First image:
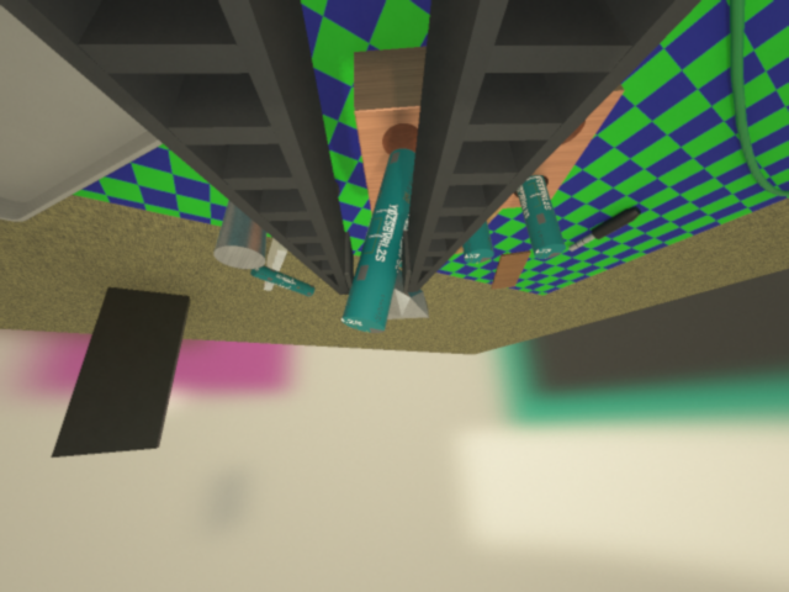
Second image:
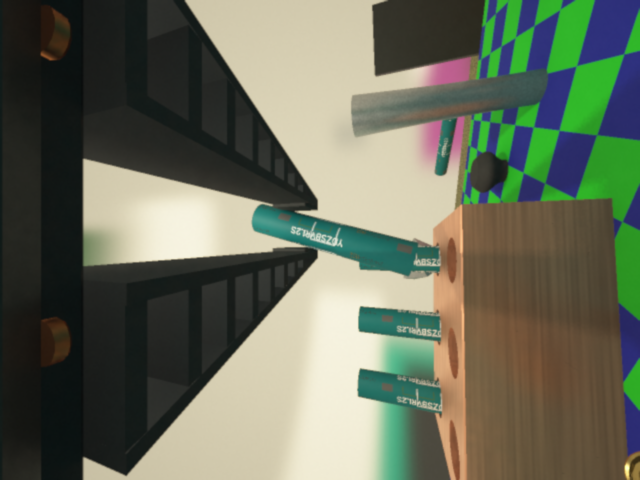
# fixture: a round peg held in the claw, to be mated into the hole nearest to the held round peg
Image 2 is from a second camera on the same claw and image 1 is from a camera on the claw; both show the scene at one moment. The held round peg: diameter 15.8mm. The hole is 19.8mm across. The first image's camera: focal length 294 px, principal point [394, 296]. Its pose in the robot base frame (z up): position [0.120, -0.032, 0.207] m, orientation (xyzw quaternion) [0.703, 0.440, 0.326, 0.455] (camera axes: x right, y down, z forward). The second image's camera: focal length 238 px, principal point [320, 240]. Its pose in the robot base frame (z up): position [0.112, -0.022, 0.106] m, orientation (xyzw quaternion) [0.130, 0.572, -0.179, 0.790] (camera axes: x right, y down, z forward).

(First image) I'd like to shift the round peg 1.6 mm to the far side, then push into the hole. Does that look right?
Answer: Not yet. Tilt the round peg's back end 15 degrees right and 3 degrees to the far side, pivoting on its tip. Then make that move, and push it straight in.
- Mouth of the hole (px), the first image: [402, 141]
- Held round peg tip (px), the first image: [404, 163]
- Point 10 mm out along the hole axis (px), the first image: [403, 157]
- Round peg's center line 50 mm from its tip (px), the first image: [381, 254]
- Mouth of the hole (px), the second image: [451, 260]
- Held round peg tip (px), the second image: [413, 259]
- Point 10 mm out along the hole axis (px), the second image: [426, 259]
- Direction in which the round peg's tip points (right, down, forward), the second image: [0.92, 0.26, -0.28]
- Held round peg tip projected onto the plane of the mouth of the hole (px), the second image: [452, 260]
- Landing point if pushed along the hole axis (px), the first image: [402, 138]
